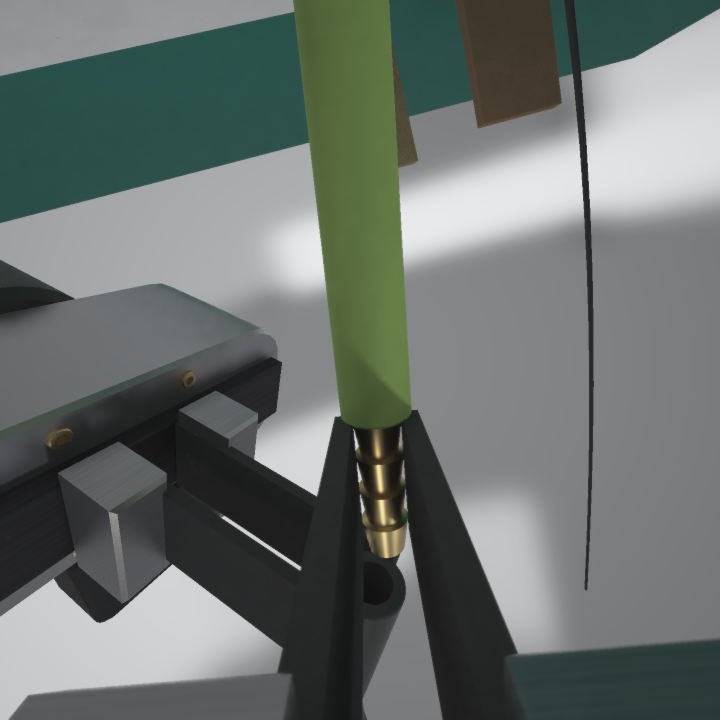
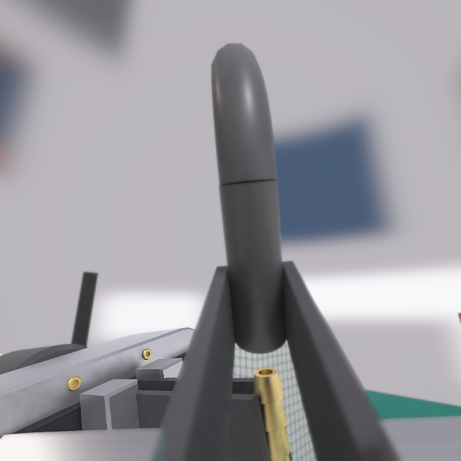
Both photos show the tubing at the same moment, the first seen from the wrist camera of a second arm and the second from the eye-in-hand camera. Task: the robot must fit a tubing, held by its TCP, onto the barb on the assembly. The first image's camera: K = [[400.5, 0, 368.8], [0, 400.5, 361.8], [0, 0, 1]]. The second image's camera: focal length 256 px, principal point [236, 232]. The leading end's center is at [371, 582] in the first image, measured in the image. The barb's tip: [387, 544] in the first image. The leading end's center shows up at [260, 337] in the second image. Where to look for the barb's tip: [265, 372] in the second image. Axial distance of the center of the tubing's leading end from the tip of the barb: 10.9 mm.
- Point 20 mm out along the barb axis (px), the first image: [393, 621]
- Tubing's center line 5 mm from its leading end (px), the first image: [366, 596]
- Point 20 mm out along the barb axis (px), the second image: [257, 302]
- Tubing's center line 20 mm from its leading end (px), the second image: [255, 270]
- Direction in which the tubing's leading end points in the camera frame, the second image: [0.09, 0.98, 0.19]
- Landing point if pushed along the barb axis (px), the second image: [265, 378]
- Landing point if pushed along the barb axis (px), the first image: [367, 539]
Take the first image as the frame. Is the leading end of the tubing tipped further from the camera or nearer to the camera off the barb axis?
Nearer
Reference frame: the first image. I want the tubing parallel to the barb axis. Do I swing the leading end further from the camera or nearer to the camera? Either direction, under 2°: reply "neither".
Further
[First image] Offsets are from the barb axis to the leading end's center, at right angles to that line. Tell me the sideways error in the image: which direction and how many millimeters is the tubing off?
Left, 4 mm
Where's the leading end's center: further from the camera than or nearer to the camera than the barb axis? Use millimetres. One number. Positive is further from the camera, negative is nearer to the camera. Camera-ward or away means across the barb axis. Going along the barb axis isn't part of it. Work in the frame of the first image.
2
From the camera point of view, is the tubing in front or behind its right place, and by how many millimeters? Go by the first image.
Behind, 2 mm
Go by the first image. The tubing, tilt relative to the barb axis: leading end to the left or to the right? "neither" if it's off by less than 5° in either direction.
Right
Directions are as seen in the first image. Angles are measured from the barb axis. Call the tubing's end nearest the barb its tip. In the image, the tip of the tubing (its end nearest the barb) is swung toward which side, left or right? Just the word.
right
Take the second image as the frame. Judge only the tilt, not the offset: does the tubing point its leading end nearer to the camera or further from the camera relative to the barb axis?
Further
